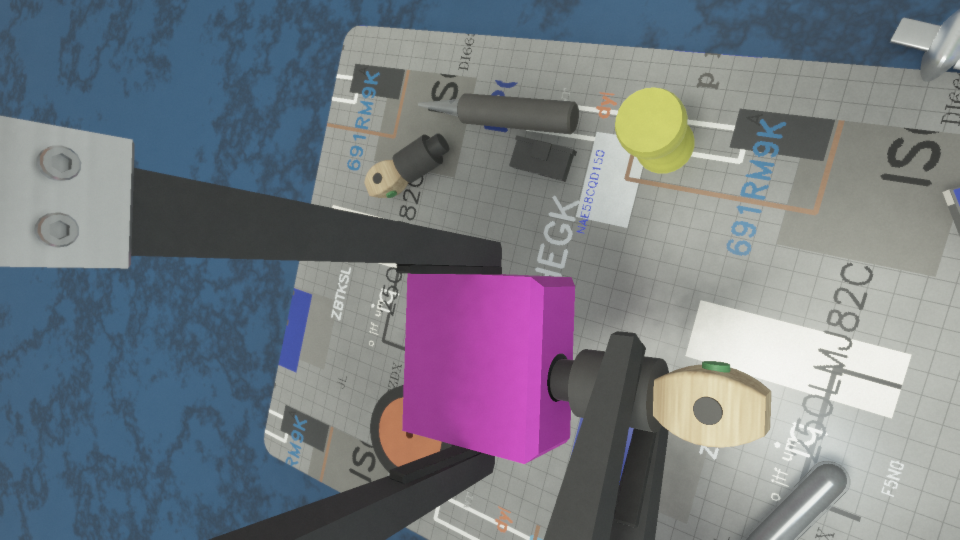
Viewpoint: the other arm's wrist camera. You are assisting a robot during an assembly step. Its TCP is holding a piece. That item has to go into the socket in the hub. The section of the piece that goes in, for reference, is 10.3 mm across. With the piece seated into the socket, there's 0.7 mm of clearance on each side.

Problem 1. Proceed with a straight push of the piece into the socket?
Yes. It's lined up and straight, so guide it straight in.

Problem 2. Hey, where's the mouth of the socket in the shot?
(558, 377)

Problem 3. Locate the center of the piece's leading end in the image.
(559, 378)

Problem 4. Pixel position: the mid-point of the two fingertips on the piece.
(646, 360)

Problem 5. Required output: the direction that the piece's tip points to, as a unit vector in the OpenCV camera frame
[-0.81, -0.03, 0.58]

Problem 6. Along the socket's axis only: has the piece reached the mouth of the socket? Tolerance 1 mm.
Yes

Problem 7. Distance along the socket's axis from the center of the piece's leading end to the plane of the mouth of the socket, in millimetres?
0 mm

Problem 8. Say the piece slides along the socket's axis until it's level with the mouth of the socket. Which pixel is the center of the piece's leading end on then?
(558, 378)

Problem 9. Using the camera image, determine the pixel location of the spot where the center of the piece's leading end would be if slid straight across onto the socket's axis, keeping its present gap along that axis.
(559, 377)

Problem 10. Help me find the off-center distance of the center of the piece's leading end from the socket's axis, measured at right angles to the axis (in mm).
0
